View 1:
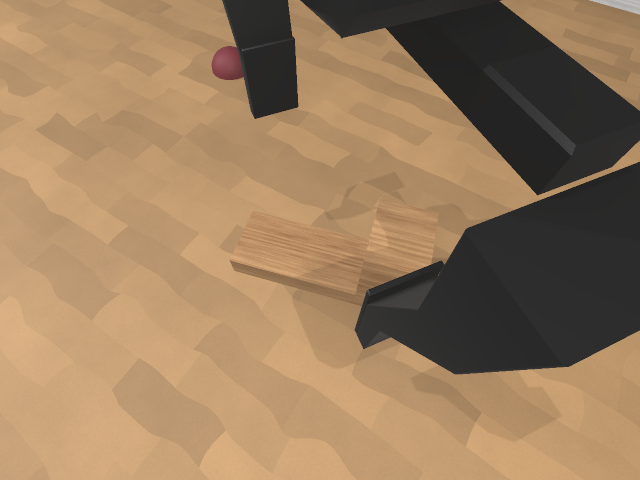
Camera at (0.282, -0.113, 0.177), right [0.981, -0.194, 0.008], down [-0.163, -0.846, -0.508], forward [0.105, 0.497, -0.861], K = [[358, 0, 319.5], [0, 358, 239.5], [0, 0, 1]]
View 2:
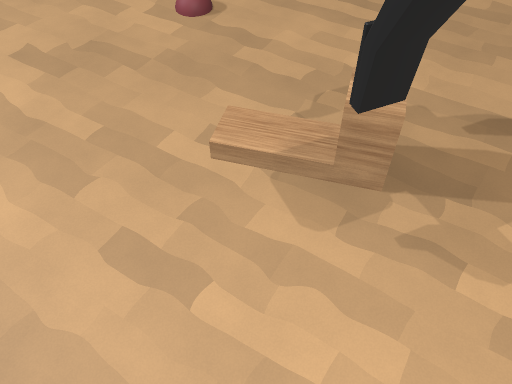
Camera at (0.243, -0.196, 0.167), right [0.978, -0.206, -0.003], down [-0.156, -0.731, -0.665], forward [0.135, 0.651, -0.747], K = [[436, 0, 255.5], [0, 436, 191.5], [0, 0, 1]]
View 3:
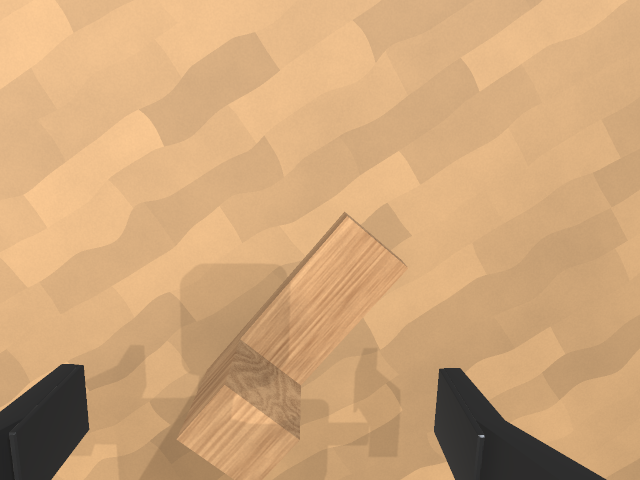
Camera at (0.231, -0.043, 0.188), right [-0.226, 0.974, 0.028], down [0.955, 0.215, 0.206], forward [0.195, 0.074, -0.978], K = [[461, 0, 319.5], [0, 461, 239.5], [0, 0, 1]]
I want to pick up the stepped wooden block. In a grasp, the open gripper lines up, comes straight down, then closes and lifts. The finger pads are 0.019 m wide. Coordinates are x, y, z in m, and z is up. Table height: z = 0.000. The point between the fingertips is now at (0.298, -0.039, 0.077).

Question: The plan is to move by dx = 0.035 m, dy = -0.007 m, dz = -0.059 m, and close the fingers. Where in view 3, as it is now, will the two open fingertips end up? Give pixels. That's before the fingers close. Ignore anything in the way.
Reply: (126, 391) and (355, 393)

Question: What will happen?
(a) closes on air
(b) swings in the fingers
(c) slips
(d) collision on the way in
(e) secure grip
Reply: e

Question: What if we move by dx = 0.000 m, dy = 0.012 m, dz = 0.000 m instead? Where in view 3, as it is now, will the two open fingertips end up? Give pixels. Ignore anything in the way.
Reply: (132, 405) and (478, 408)

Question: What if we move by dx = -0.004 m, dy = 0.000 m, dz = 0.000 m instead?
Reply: (89, 383) and (440, 386)

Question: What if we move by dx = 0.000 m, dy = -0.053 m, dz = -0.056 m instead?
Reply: (13, 288) and (261, 292)
